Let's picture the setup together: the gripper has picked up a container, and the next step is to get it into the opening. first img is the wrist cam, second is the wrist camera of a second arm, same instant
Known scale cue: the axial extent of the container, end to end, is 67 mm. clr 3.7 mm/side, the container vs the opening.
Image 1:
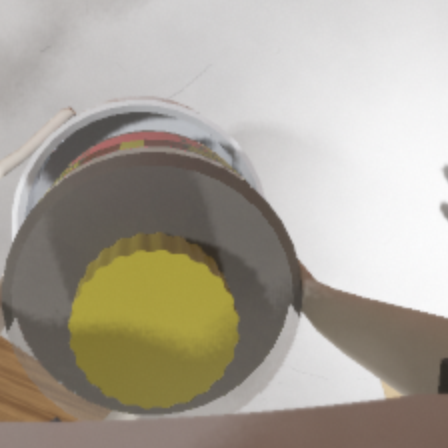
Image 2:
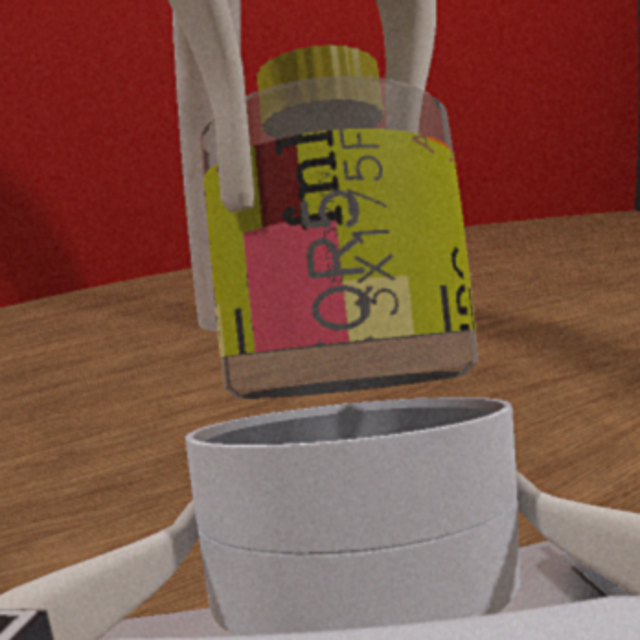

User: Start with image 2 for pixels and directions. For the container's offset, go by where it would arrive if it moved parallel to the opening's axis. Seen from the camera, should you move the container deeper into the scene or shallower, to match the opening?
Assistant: Shallower
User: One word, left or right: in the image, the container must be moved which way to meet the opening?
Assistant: left
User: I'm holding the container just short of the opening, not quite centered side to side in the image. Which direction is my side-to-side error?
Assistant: Rightward.
